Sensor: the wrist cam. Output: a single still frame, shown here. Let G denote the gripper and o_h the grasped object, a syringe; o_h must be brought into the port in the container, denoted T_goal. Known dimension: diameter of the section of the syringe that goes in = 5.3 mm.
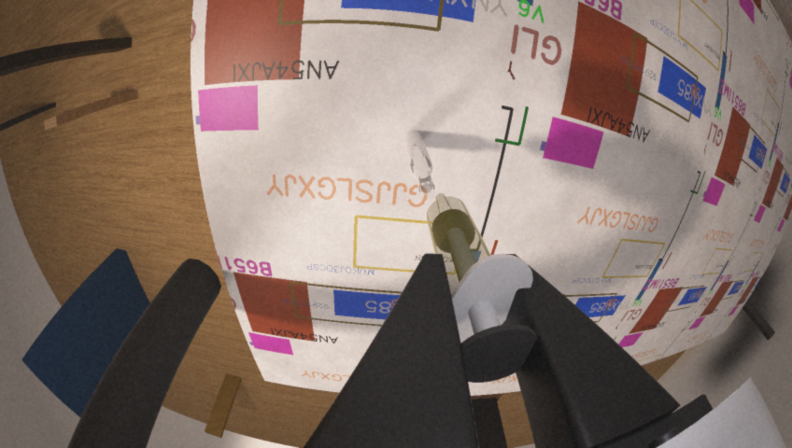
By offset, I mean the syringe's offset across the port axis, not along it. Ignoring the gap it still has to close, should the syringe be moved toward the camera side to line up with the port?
No

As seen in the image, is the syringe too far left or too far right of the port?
Too far right

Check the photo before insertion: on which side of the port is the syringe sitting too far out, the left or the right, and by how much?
The right, 5.0 mm
